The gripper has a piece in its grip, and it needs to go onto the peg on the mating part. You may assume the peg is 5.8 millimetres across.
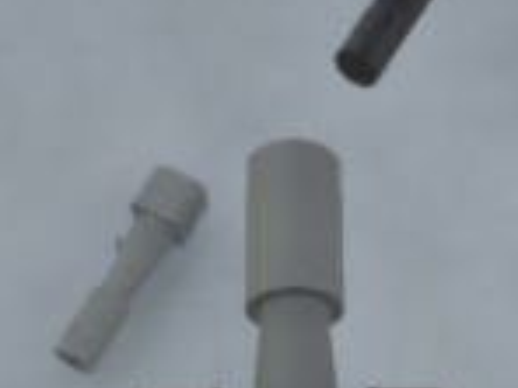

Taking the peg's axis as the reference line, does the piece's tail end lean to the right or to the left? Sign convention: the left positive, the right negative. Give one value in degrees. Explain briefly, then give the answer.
Leading end at (293, 165)
20 mm back along its center line: (294, 321)
If it were straight, that would be at (203, 299)
The difference has a component of 87.4 px to the right
At about 9.16 px/mm, that's 87.4 / 9.16 = 9.5 mm
Its tail end leans asin(9.5 / 20) = 28° that way, so its leading end points to the left
Final answer: -28
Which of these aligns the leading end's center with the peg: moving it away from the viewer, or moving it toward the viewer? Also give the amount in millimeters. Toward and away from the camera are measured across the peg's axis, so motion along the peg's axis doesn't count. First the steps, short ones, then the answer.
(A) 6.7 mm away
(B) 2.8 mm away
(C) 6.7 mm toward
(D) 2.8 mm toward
Leading end at (293, 165), peg at (355, 68)
Gap along the axis ≈ 13.3 mm
Pushed straight on, it lands at (350, 81)
Its miss has a component of 13.6 px away from the viewer
Scale that way ≈ 4.81 px/mm
Offset = 13.6 / 4.81 = 2.8 mm
Final answer: D
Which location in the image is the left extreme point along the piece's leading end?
(248, 155)
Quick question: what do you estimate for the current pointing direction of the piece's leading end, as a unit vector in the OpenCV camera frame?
[-0.01, -0.94, 0.34]
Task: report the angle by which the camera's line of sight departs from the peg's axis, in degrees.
57 degrees
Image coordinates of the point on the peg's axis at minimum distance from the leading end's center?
(298, 153)
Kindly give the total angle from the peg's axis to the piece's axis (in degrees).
30 degrees
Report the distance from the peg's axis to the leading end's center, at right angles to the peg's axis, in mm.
2.8 mm
